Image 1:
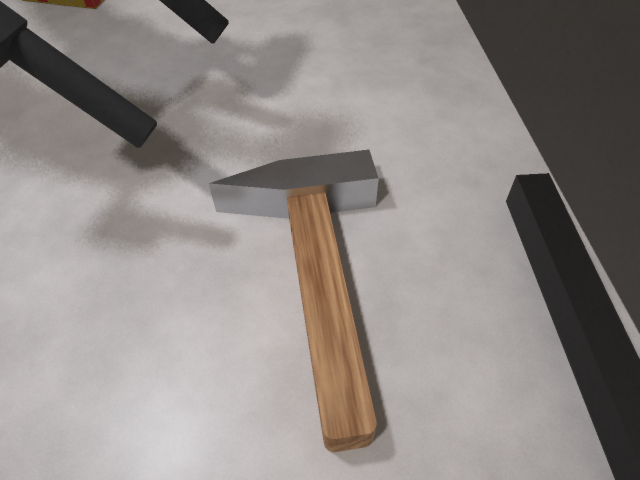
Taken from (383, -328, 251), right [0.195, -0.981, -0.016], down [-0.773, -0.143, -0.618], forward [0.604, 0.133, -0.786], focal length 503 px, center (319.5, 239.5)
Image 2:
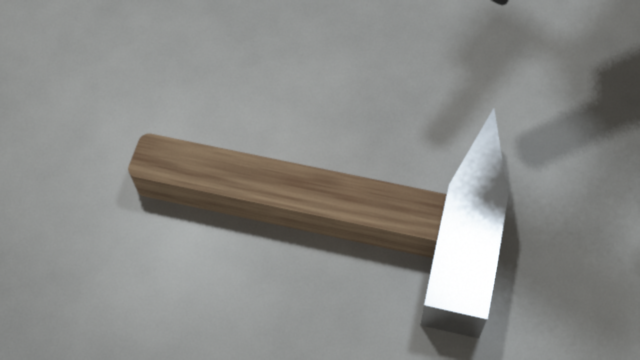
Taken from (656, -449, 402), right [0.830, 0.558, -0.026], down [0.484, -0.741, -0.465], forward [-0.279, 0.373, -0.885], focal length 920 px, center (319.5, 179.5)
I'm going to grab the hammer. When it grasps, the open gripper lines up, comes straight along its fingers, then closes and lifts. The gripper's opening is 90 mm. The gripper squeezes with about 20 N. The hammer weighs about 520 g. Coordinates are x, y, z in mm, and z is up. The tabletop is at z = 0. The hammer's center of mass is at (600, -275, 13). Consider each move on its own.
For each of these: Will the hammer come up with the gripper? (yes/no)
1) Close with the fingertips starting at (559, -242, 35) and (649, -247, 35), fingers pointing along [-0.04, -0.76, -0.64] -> no
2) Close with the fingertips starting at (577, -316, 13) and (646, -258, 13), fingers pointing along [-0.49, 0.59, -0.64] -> yes
